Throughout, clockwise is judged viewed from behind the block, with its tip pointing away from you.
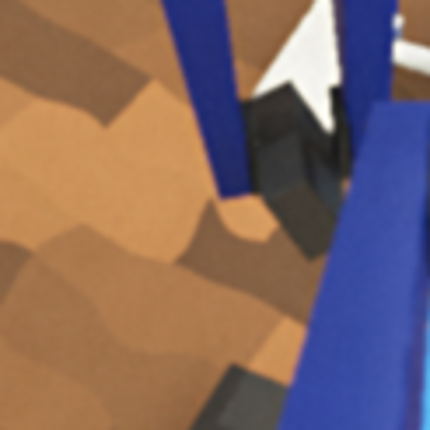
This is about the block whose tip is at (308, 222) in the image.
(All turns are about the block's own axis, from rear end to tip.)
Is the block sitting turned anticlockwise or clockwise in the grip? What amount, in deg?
clockwise, 24°
